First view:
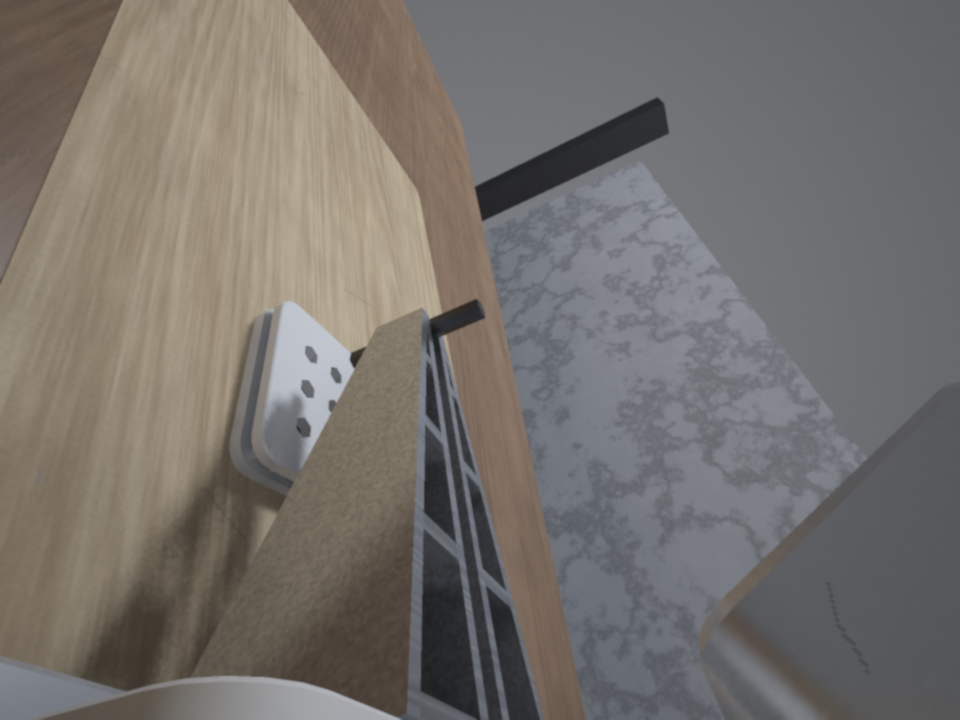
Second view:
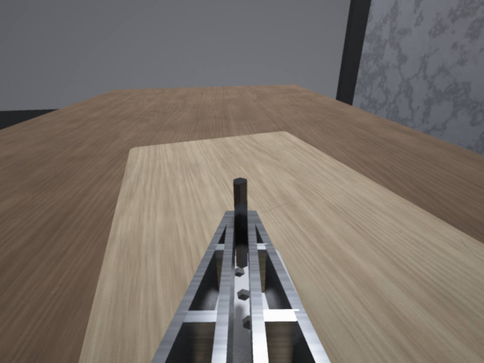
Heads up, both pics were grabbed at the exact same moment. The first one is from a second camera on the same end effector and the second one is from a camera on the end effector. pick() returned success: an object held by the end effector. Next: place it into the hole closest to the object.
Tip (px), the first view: (354,362)
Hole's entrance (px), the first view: (307,388)
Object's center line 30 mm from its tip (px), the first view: (452,320)
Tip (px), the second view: (242,264)
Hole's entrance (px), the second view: (243,294)
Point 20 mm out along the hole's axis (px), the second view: (242,259)
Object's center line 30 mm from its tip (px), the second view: (240,201)
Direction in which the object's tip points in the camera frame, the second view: [0.02, 0.89, 0.46]
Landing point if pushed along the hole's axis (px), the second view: (242,289)
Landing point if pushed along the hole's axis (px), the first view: (308,381)
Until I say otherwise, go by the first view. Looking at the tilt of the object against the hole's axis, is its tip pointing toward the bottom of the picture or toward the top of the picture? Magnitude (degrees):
0°
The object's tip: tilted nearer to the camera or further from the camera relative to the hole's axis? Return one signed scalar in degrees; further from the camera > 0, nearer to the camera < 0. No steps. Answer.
0
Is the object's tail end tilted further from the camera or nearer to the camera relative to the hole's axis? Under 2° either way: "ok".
ok
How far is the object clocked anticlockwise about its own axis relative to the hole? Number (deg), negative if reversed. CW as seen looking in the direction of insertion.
-10
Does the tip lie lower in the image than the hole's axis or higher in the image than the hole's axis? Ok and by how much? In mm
Higher, 2 mm
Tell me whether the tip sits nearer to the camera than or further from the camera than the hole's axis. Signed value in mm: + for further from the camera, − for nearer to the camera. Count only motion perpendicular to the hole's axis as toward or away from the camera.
2
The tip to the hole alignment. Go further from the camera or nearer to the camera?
Nearer
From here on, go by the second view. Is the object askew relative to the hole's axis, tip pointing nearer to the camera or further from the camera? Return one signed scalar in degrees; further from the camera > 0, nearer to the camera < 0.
0
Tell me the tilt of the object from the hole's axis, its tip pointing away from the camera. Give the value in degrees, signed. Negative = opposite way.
0
